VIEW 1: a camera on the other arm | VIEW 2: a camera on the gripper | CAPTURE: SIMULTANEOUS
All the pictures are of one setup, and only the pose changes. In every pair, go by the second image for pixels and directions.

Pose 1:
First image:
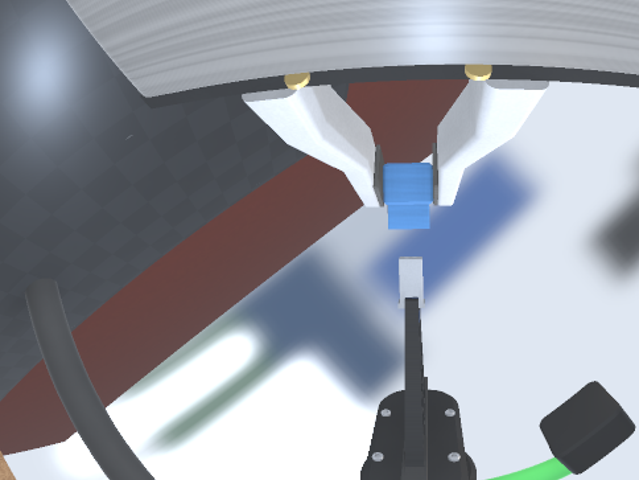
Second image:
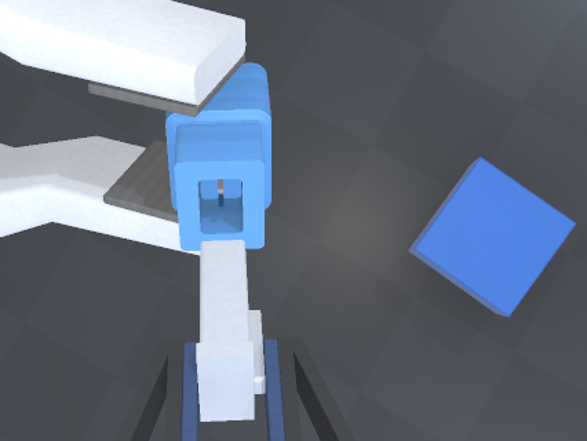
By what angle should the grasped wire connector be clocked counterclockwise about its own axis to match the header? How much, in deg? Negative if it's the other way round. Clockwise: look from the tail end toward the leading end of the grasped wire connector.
0

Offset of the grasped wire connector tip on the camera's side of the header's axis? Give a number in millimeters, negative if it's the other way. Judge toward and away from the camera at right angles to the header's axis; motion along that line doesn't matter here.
0.0

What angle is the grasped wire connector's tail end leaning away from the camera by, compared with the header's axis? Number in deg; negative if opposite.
0

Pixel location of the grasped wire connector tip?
[223, 266]

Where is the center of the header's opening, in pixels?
[221, 207]

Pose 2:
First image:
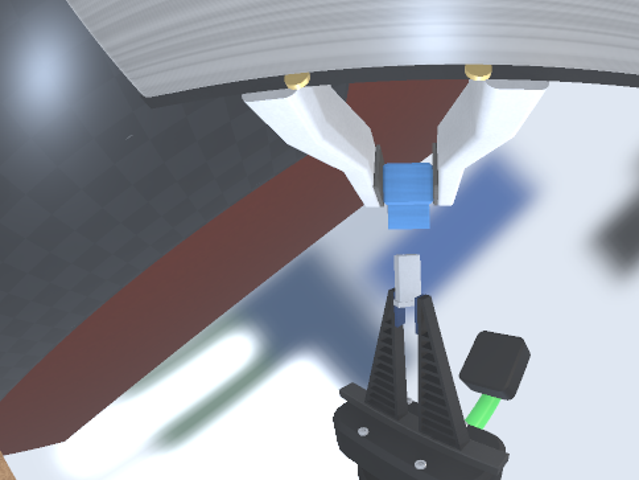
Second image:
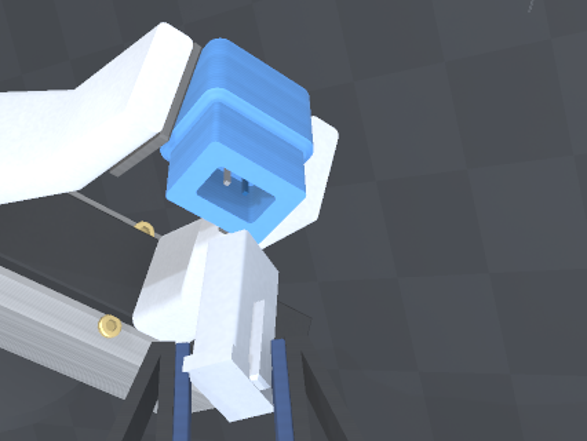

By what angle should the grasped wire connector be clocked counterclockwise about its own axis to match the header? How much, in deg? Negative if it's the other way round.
+26

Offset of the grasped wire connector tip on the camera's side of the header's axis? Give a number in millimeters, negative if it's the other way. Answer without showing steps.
-0.7

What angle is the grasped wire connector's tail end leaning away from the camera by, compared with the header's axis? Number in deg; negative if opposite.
+4

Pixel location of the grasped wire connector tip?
[244, 256]

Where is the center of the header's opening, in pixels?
[236, 195]
